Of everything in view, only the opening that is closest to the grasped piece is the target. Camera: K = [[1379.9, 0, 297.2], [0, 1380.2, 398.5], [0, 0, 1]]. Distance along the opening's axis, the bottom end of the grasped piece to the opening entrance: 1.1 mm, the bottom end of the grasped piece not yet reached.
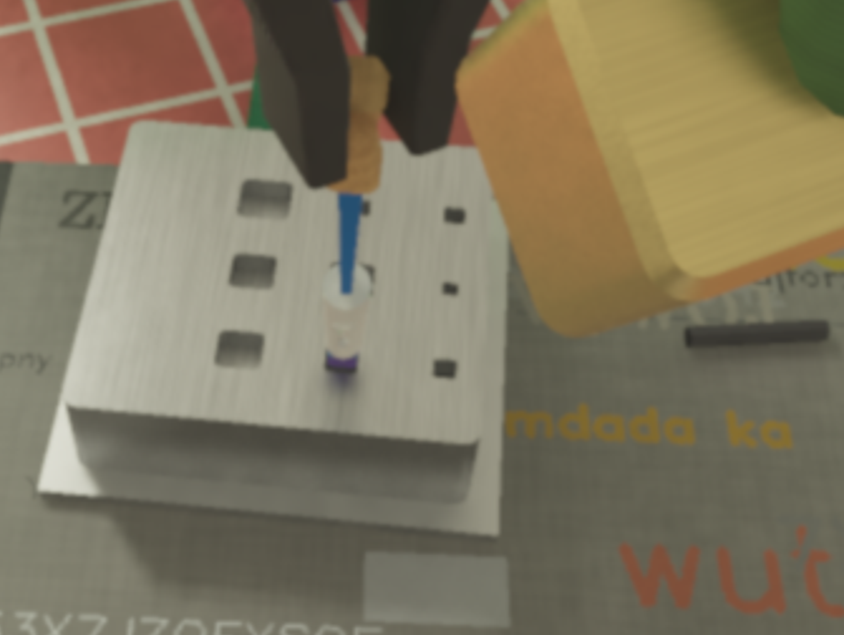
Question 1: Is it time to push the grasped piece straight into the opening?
Yes. It's lined up and straight, so slide it straight in.

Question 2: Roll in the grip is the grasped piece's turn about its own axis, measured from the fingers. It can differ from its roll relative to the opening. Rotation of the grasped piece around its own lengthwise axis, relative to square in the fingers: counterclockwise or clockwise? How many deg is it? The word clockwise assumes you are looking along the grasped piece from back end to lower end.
30° clockwise

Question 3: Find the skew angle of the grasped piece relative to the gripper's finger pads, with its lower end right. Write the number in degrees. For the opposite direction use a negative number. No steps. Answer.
0

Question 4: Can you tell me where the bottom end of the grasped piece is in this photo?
(343, 355)

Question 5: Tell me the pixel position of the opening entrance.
(341, 359)

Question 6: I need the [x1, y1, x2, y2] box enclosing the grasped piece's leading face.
[327, 342, 359, 368]

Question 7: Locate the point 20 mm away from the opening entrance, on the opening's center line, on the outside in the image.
(344, 298)

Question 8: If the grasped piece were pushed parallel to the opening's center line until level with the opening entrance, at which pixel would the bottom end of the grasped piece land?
(343, 358)

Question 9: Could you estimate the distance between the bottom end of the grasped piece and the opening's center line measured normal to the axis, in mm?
0.3
